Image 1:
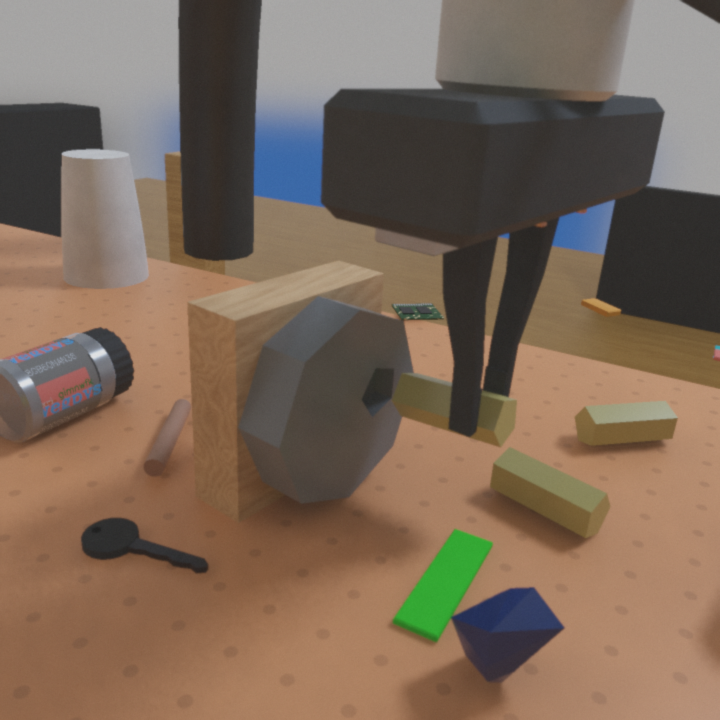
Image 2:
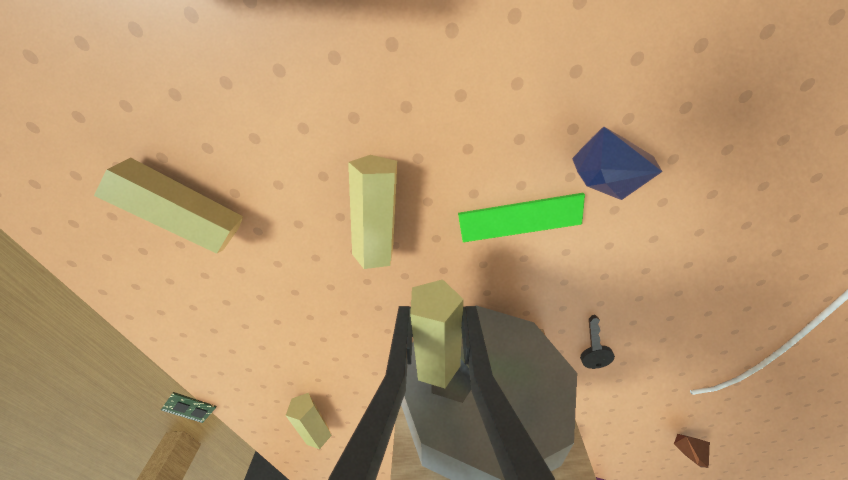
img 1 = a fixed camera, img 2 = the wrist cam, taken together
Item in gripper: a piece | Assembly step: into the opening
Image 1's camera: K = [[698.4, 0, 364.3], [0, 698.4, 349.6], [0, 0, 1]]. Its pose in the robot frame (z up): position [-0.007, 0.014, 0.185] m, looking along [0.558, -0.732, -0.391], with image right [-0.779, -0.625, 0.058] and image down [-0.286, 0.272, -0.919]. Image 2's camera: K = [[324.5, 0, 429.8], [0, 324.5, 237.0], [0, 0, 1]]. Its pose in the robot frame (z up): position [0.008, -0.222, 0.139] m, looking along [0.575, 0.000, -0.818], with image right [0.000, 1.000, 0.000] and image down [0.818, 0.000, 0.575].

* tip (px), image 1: (405, 392)
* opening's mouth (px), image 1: (379, 390)
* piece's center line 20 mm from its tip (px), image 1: (444, 403)
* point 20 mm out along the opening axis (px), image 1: (416, 405)
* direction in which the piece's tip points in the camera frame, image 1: [-0.80, -0.21, 0.56]
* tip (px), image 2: (437, 366)
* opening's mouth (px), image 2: (452, 378)
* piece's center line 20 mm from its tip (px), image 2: (436, 342)
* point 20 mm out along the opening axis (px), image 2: (454, 353)
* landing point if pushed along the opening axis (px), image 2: (436, 377)
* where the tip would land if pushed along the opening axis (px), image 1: (389, 386)
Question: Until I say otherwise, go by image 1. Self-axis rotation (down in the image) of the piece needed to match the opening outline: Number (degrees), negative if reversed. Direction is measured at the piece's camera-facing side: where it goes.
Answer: 0
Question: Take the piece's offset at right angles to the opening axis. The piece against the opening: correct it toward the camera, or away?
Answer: toward the camera
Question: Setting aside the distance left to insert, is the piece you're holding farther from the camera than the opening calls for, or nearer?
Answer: Farther
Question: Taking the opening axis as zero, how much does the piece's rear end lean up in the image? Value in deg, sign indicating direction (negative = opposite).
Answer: +5
